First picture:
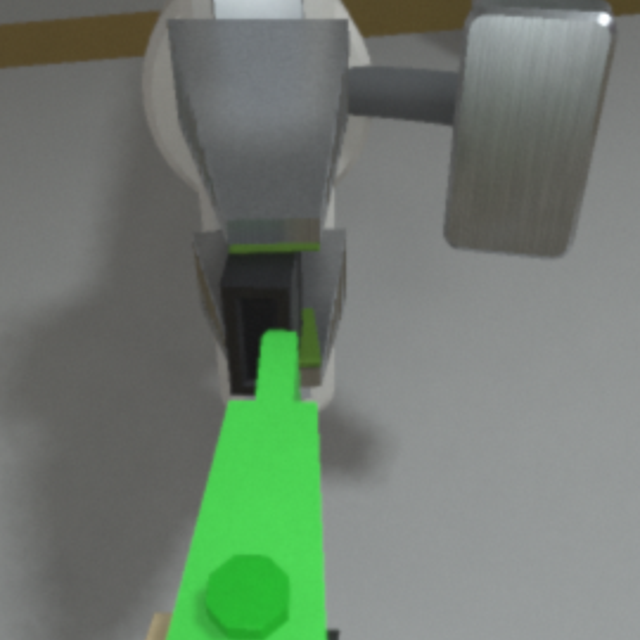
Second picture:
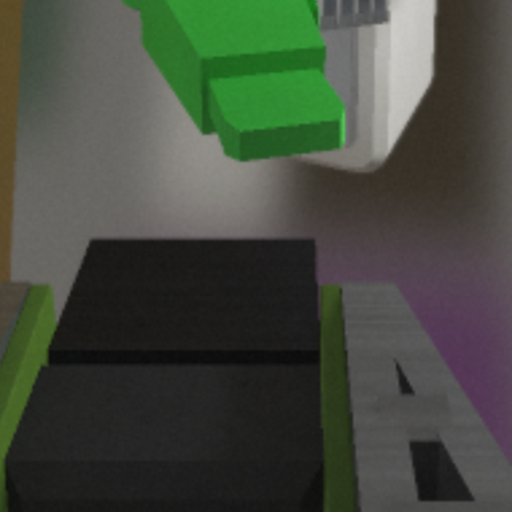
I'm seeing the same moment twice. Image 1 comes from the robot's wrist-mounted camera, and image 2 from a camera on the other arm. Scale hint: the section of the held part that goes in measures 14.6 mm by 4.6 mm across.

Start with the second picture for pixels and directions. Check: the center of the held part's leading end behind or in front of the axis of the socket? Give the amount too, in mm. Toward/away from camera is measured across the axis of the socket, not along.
In front, 6.6 mm
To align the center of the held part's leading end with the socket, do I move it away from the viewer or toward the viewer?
Away
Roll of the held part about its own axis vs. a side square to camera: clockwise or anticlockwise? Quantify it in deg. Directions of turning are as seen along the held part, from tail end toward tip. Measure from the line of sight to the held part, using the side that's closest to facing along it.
Anticlockwise, 25.6 deg
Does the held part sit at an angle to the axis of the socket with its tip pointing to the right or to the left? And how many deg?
Right, 14.6 deg
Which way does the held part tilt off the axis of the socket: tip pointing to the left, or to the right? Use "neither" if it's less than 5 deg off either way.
Right
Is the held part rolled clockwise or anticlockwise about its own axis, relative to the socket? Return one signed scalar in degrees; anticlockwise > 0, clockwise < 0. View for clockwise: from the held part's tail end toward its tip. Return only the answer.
0.0
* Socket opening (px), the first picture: [258, 344]
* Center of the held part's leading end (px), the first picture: [284, 362]
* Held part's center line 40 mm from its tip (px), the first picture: [261, 627]
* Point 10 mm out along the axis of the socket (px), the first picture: [252, 377]
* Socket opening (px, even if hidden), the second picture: [204, 288]
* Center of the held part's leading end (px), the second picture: [291, 140]
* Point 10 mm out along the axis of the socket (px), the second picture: [214, 229]
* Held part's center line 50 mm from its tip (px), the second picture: [218, 4]
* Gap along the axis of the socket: 18.6 mm
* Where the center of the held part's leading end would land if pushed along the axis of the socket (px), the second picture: [290, 233]
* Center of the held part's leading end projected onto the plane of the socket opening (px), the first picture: [292, 299]
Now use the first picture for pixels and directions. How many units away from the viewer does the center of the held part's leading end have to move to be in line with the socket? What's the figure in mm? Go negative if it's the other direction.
+9.2
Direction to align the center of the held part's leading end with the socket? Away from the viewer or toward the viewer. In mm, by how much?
Away, 9.2 mm
